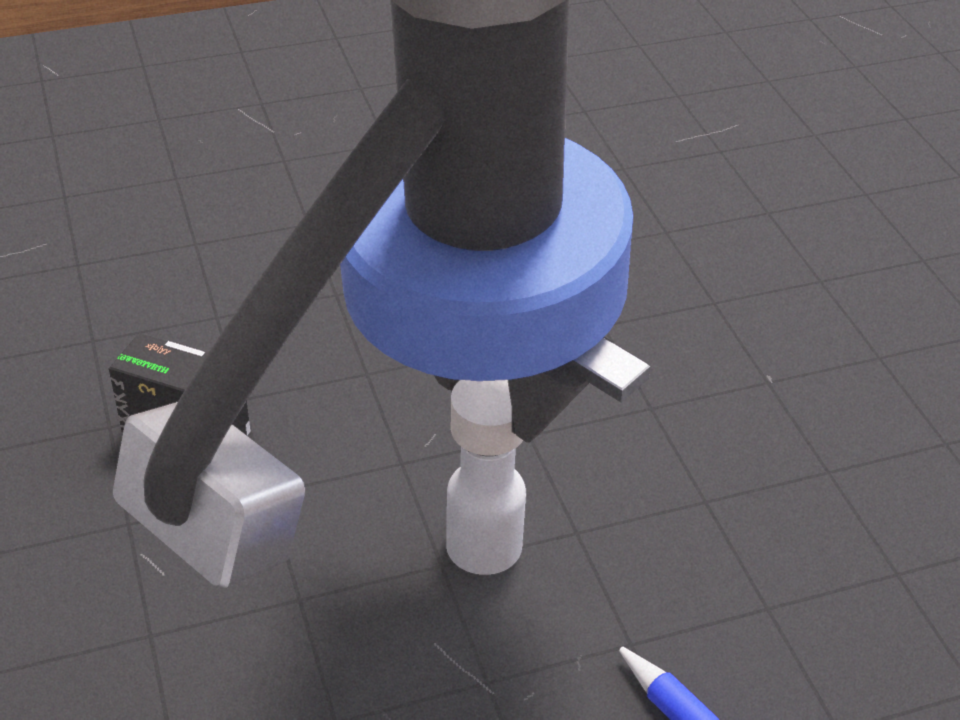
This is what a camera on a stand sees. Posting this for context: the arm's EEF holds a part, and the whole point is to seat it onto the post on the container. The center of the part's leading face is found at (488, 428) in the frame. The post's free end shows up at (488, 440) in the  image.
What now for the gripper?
It's lined up and straight, so slide it straight on.
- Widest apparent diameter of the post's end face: 55 px
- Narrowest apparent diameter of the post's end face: 40 px
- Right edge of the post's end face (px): (516, 441)
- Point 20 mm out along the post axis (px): (490, 396)
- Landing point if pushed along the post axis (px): (488, 440)
